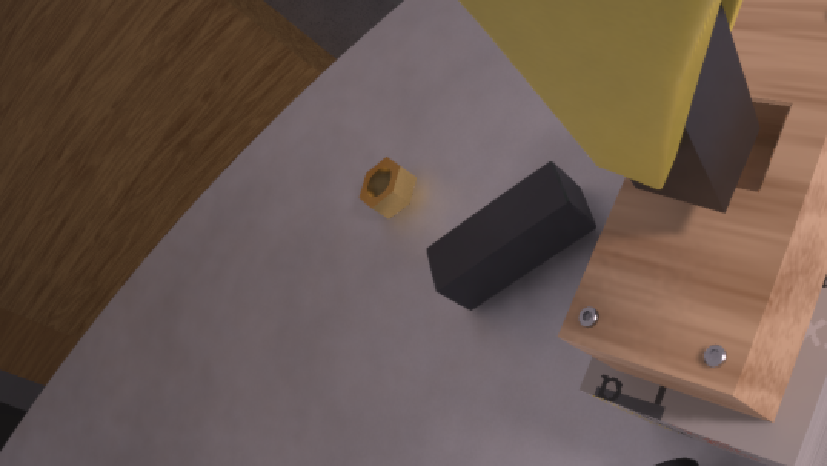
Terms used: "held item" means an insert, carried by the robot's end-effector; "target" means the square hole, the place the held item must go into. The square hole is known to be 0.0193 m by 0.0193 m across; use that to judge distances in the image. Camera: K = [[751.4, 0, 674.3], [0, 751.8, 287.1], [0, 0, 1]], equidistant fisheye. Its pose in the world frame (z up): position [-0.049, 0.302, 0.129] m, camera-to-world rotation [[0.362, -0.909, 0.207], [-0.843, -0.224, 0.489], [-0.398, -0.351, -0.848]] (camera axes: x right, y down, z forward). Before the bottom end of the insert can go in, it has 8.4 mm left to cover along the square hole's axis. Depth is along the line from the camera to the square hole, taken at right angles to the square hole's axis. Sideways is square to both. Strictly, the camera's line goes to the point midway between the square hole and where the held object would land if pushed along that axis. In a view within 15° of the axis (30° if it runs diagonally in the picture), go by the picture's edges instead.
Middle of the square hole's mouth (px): (729,139)
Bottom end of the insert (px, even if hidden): (698,159)
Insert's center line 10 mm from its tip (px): (685,132)
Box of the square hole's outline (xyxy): [669, 94, 789, 190]
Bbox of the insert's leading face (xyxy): [641, 113, 755, 210]
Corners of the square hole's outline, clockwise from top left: (703,94), (789,104), (756,190), (669,174)
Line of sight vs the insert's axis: 31°
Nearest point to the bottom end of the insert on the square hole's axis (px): (713,116)
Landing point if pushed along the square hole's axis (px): (715,181)

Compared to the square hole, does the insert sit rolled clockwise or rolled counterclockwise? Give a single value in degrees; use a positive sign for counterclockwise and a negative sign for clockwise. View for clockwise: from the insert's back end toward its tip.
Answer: -1

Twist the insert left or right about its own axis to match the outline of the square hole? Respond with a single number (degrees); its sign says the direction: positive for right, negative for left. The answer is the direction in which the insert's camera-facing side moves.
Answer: 1

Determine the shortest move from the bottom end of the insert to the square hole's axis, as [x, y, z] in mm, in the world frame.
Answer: [9.4, 0.6, 0.0]

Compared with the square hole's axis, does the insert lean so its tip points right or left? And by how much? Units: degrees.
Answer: 7° left

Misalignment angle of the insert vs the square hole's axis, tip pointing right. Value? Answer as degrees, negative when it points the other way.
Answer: -7

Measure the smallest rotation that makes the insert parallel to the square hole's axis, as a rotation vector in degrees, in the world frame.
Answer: [-10, -1, 0]

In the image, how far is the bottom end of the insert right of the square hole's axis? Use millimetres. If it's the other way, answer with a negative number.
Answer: -7

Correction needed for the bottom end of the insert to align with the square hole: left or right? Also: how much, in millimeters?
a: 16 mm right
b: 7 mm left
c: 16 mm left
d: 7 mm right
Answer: d

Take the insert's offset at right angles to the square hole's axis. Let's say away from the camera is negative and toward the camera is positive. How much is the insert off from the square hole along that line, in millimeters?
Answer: +6 mm

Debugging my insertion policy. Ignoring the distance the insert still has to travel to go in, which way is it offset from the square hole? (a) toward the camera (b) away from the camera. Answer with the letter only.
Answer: a

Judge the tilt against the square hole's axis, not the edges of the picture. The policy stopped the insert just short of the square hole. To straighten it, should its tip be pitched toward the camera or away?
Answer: Its tip should be pitched toward the camera.

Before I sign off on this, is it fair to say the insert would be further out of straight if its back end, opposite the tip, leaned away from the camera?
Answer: No

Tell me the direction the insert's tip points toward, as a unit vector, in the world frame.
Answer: [-0.01, 0.17, -0.99]

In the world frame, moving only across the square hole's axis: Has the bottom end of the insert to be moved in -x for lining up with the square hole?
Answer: No
